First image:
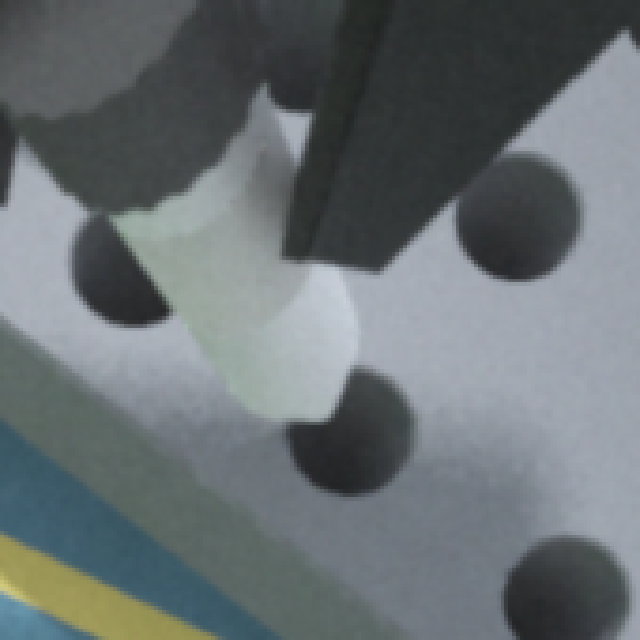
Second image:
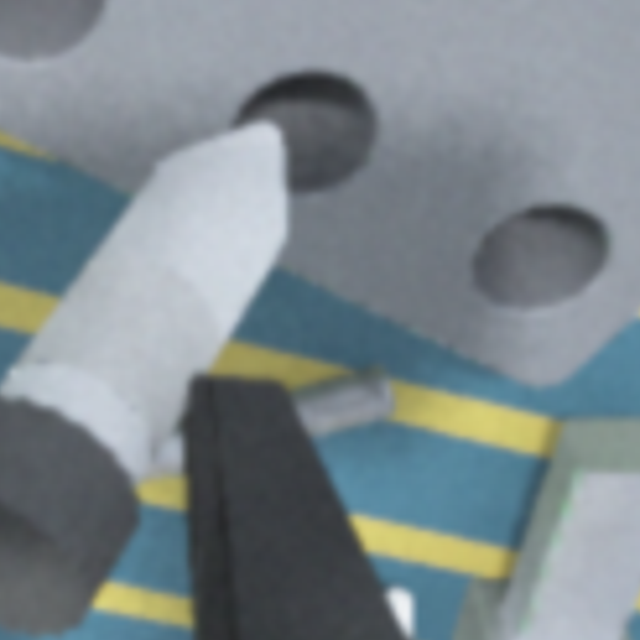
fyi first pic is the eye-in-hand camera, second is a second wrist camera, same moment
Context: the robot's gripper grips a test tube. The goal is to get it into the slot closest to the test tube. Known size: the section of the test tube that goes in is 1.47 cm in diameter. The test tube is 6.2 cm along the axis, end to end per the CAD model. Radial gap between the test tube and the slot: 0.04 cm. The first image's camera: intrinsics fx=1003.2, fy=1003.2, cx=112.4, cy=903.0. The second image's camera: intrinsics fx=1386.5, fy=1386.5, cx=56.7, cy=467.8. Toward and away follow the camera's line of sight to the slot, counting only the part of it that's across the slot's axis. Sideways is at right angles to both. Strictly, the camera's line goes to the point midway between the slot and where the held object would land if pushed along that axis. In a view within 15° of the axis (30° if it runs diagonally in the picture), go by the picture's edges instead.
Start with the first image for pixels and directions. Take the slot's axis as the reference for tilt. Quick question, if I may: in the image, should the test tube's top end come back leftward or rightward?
It should come back 23.5° rightward.
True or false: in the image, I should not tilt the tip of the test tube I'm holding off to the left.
False
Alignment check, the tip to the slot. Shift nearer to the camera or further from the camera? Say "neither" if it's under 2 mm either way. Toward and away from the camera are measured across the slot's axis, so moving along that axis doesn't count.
neither
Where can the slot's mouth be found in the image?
(350,431)
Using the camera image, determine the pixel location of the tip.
(320,405)
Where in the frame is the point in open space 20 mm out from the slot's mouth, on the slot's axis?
(398,338)
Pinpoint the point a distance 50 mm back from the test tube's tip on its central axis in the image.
(158,104)
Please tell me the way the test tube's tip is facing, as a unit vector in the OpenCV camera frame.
[0.43, 0.01, 0.90]
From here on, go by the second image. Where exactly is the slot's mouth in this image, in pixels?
(303,138)
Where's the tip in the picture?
(265,137)
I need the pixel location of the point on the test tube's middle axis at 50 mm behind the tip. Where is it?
(52,461)
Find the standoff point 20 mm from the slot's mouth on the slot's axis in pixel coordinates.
(325,252)
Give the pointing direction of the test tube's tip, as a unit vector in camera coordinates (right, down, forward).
[0.45, -0.69, 0.57]
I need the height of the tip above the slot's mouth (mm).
2.1 mm
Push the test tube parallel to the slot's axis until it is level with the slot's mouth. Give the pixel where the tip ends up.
(263,126)
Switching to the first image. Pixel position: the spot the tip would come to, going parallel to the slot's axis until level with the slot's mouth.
(316,414)
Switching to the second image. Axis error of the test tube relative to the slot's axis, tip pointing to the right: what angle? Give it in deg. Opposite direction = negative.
25.9
